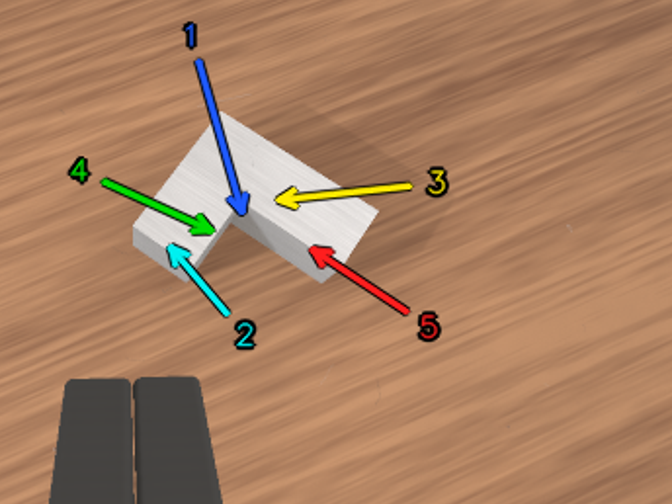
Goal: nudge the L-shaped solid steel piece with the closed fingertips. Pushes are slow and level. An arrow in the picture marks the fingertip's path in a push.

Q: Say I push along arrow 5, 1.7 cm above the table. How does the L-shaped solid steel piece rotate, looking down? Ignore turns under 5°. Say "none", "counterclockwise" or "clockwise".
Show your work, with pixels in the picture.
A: The push goes from [406, 311] to [313, 250].
In the picture, it goes mostly left.
The center of mass is at [244, 206]. Projected to the push's height, it's at [246, 202].
The push's line passes through the center of mass.
Pushing left, through the center of mass, slides it with almost no turn.
Answer: none
